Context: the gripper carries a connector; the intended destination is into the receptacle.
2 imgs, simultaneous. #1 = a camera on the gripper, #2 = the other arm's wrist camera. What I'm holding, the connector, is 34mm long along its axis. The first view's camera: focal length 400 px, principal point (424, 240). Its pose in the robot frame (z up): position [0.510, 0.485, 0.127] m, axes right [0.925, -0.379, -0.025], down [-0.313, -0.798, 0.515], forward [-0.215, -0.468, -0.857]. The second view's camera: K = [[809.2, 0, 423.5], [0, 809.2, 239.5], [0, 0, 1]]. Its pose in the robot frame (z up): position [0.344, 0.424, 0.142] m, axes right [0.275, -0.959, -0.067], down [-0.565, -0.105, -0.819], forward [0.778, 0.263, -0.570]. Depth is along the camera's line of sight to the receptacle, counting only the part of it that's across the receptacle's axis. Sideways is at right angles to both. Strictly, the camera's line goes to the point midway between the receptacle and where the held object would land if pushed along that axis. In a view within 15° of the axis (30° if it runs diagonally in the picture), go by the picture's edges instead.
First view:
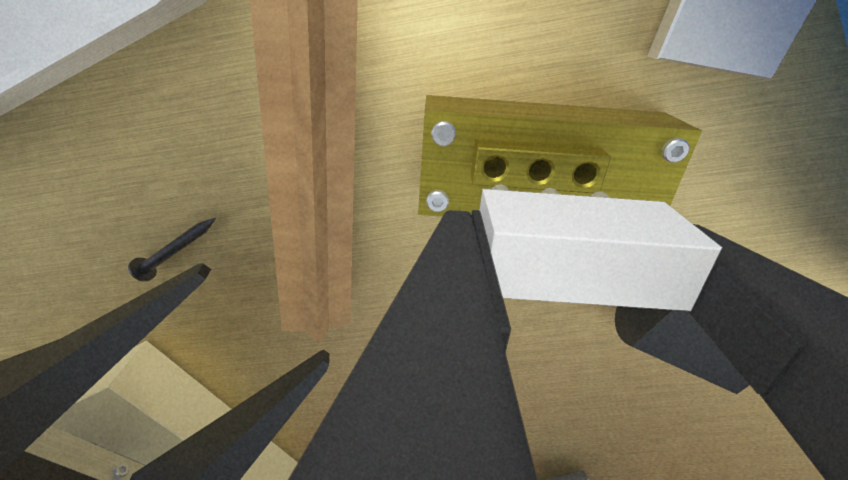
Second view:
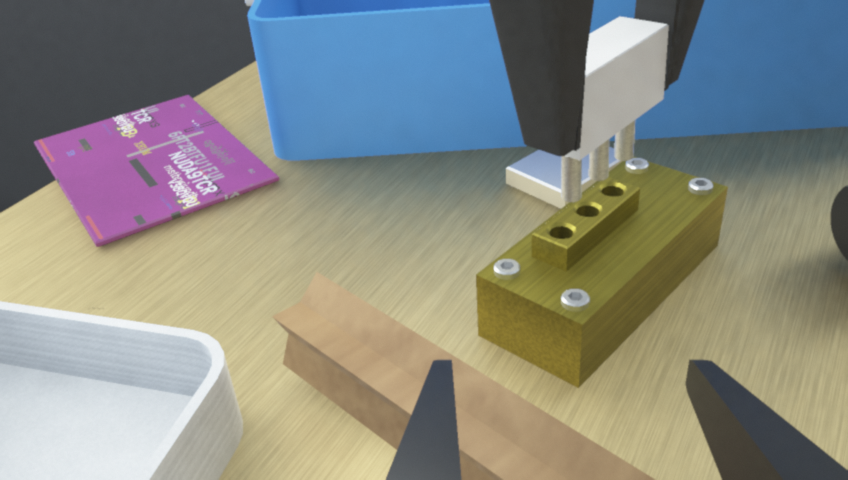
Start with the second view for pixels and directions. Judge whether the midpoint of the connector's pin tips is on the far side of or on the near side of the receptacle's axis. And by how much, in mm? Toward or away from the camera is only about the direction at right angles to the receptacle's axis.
near side, 1.1 mm

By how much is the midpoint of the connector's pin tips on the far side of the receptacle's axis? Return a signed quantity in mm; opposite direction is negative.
-1.1
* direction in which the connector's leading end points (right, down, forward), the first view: [0.03, -0.48, 0.88]
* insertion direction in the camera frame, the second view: [0.07, 0.82, 0.57]
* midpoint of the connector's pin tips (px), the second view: (598, 176)
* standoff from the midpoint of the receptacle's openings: 10.6 mm
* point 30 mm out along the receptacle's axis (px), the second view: (594, 102)
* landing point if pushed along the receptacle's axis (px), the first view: (539, 180)
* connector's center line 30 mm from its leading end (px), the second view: (601, 60)
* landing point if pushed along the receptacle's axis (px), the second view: (596, 212)

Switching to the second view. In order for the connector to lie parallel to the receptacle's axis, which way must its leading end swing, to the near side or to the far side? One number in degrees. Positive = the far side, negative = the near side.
1.0
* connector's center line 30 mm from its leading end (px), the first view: (590, 262)
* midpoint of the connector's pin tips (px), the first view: (548, 197)

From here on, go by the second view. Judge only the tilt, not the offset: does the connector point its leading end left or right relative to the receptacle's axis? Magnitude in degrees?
right, 2.0°

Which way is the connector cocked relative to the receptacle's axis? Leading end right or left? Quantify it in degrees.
right, 2.0°
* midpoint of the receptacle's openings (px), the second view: (587, 209)
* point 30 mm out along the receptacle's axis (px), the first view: (574, 227)
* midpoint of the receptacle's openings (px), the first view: (540, 171)

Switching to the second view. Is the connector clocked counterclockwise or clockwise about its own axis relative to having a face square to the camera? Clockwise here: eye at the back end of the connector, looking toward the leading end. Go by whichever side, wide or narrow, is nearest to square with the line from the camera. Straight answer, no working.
clockwise

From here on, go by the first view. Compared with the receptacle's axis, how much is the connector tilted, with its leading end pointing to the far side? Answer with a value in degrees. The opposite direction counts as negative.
1.8

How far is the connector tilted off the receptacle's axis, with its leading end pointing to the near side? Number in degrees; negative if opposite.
-1.8
